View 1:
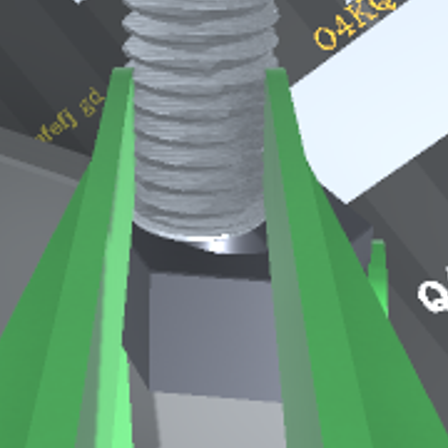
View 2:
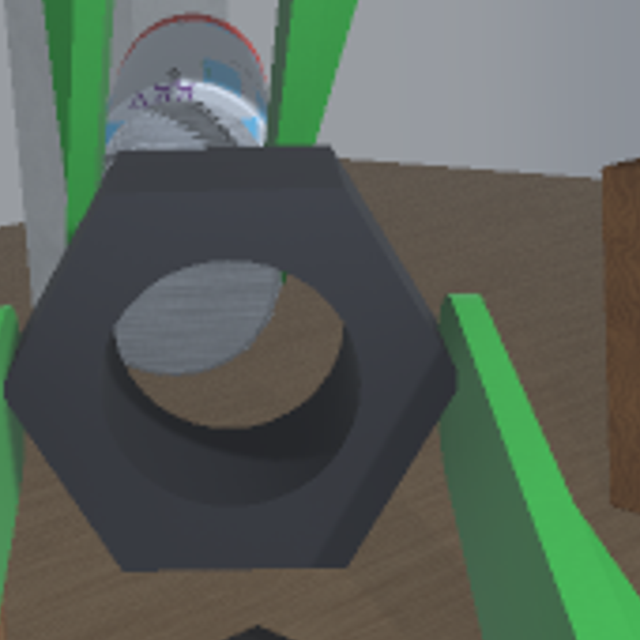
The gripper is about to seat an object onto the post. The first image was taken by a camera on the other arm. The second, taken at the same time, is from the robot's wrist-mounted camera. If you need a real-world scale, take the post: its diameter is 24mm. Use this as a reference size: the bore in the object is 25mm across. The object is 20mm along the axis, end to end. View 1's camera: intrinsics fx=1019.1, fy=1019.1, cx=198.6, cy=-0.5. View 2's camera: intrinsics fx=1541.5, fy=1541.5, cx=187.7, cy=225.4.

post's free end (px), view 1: (197, 208)
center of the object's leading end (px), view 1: (235, 215)
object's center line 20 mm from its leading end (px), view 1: (232, 322)
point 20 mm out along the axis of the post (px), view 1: (195, 318)
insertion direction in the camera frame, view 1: [0.01, -0.96, -0.27]
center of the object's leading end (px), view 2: (228, 320)
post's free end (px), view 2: (174, 278)
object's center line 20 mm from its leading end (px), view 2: (229, 384)
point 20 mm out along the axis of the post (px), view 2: (169, 336)
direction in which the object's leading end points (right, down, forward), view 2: [0.02, -0.25, 0.97]
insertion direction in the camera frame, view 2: [0.02, -0.25, 0.97]
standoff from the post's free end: 3 mm
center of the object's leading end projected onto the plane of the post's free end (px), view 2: (228, 312)
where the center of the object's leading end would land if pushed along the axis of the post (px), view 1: (236, 199)
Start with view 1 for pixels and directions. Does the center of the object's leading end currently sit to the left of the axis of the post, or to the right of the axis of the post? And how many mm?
right, 6 mm
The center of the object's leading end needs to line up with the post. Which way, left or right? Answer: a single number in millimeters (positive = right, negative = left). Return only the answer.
-6
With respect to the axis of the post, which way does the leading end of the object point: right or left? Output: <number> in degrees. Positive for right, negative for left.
0
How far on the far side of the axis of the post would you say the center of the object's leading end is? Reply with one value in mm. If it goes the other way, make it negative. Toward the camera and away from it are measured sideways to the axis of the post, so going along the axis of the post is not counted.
4
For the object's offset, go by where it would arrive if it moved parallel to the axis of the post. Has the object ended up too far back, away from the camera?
Yes
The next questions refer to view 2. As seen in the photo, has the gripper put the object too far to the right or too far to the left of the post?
It has put it too far to the right.
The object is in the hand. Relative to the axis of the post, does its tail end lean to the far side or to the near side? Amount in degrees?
0 degrees
